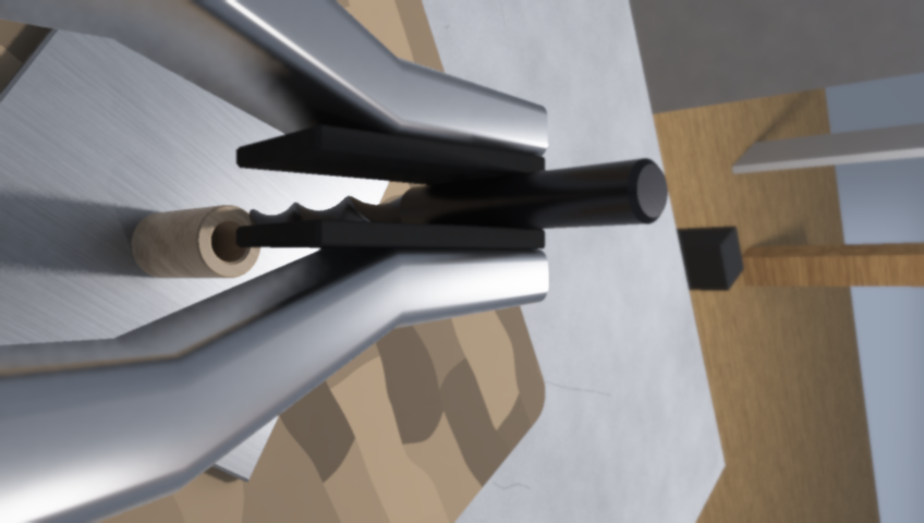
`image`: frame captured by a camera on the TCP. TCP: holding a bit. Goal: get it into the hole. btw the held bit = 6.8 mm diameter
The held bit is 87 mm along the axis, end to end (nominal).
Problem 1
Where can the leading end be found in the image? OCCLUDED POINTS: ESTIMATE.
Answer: (260, 223)
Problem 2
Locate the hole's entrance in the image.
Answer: (231, 241)
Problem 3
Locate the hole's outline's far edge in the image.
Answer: (249, 240)
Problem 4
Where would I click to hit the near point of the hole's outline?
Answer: (212, 243)
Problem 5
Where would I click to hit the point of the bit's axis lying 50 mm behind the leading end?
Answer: (424, 210)
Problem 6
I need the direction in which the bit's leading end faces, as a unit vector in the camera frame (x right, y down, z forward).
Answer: [-0.67, 0.00, 0.74]
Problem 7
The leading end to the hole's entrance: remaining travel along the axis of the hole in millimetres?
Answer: 1.4 mm
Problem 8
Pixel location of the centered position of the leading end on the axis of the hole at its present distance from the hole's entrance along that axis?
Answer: (235, 241)
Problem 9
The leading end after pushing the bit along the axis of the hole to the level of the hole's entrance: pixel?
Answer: (256, 224)
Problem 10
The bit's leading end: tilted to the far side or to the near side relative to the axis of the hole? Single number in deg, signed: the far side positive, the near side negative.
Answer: +8
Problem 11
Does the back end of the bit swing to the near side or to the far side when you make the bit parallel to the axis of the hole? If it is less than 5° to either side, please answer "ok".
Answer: far side
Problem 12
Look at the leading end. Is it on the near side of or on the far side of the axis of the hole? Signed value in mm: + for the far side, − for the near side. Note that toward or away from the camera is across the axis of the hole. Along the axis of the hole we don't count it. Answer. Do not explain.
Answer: +5.9
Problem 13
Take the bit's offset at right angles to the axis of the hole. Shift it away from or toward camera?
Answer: Toward
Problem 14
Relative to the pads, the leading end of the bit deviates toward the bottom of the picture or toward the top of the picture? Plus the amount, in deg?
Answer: 0°
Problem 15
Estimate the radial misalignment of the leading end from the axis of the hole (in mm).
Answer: 6.6 mm
